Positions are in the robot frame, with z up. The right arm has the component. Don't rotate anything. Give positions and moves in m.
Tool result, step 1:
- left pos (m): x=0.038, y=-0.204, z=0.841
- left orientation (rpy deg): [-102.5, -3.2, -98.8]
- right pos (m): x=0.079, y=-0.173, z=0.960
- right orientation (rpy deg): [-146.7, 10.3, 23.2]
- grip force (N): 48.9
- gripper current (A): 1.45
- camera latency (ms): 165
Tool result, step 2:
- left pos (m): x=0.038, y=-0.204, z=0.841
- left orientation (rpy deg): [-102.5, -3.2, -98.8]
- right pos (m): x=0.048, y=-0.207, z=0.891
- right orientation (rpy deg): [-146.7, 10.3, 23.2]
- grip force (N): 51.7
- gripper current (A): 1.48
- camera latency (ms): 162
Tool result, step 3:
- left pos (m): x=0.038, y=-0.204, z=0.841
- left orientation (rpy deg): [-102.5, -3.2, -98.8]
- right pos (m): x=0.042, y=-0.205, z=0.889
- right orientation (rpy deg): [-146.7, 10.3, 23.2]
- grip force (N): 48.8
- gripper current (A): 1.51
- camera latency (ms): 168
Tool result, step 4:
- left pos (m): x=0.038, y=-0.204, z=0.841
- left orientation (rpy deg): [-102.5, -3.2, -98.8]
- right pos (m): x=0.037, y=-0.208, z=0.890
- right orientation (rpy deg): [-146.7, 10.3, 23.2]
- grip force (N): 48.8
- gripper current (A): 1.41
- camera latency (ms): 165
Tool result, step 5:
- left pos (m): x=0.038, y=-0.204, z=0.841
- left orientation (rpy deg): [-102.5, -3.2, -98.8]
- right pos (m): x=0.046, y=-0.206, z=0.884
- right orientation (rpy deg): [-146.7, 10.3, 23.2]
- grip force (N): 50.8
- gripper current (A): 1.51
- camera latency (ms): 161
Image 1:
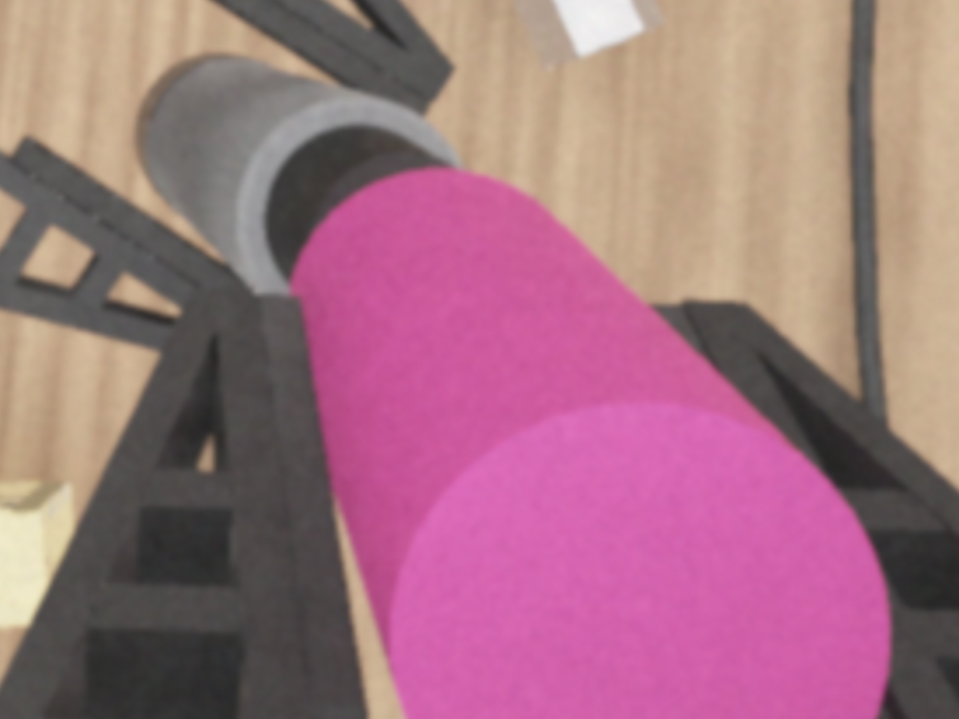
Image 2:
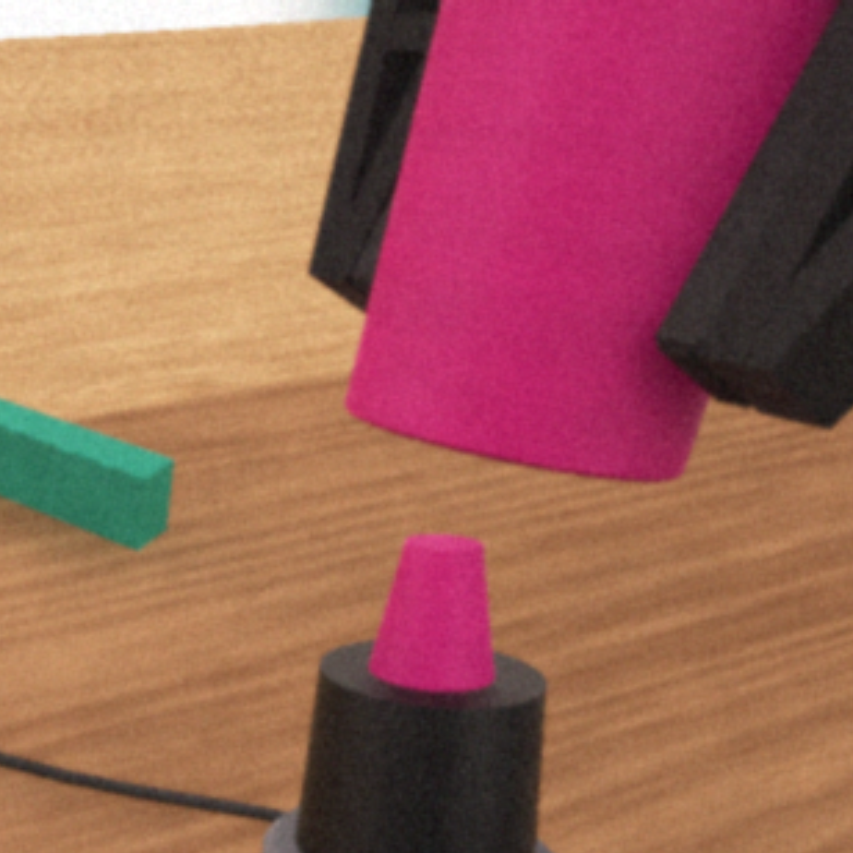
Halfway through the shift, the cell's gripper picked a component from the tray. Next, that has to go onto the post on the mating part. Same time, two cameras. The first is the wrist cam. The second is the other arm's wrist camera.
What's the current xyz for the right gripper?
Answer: x=0.046, y=-0.206, z=0.884
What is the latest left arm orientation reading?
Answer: [-102.5, -3.2, -98.8]
